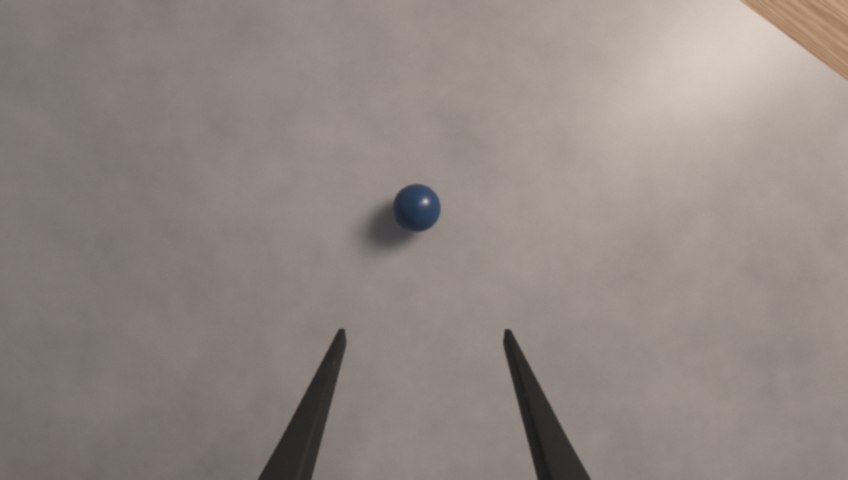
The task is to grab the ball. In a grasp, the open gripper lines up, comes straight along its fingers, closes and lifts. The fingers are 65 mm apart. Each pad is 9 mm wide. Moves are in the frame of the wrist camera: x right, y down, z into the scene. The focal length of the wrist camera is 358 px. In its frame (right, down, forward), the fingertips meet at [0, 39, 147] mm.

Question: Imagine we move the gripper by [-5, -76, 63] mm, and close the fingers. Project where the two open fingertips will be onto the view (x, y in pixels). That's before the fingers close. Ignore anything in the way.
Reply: [360, 177] and [470, 177]

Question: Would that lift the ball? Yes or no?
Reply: No

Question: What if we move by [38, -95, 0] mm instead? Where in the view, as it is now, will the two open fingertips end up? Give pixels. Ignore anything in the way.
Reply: [439, 103] and [597, 103]

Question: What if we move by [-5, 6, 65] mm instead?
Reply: [360, 316] and [470, 316]

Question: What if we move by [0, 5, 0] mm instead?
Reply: [345, 347] and [503, 347]

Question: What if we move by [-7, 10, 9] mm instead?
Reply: [335, 351] and [484, 352]

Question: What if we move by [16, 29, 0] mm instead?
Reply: [384, 404] and [542, 405]

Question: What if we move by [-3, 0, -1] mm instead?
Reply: [337, 336] and [497, 336]

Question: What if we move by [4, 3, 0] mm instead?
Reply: [355, 342] and [513, 342]

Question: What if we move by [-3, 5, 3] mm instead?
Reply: [338, 346] and [493, 346]
